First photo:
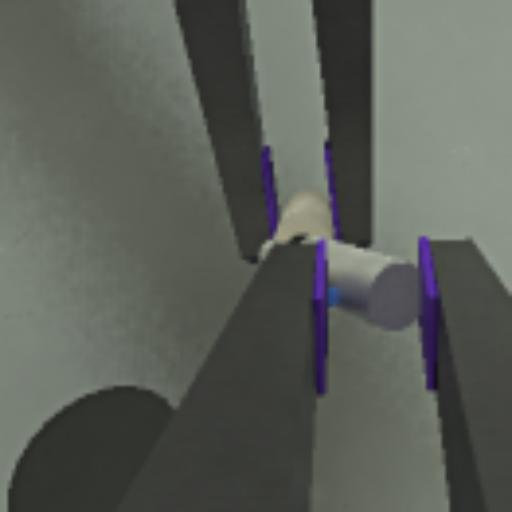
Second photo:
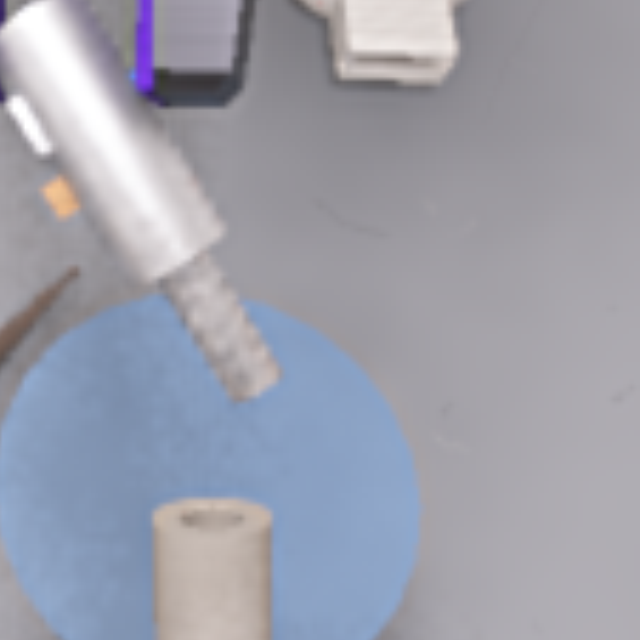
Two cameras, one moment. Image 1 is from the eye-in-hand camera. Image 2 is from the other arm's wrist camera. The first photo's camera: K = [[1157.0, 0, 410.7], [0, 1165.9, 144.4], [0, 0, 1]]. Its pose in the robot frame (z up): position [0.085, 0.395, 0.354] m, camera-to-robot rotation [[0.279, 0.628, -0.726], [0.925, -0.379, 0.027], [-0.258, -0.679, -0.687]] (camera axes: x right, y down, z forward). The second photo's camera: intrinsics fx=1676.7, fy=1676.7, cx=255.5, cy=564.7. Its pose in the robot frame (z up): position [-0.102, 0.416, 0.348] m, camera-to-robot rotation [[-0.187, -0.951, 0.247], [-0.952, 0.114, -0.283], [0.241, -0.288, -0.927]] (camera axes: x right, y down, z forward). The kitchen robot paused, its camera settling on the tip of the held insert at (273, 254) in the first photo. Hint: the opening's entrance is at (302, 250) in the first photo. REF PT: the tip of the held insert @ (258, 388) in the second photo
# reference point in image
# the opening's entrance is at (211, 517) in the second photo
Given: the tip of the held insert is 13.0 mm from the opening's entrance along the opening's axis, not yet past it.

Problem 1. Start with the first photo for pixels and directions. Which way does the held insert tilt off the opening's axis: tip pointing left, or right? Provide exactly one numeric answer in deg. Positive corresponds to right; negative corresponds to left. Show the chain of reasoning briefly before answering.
Tip at (273, 254)
30 mm back along its center line: (371, 287)
If it were straight, that would be at (261, 290)
The difference has a component of 109.6 px right
At about 6.95 px/mm, that's 109.6 / 6.95 = 15.8 mm
Its back end leans asin(15.8 / 30) = 32° that way, so its tip points left
=> -32
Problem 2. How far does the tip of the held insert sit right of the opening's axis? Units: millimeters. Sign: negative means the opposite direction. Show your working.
Tip at (273, 254), opening at (302, 250)
Gap along the axis ≈ 13.0 mm
Pushed straight in, it lands at (277, 241)
Its miss has a component of 24.7 px left
Scale that way ≈ 5.61 px/mm
Offset = 24.7 / 5.61 = 4.4 mm
=> -4.4
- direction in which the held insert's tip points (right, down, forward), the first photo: [-0.58, -0.08, 0.81]
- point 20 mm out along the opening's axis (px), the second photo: (209, 305)
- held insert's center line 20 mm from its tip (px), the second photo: (136, 192)
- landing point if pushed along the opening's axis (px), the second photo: (258, 524)
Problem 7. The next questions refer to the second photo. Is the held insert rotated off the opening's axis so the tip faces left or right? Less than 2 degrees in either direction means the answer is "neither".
right
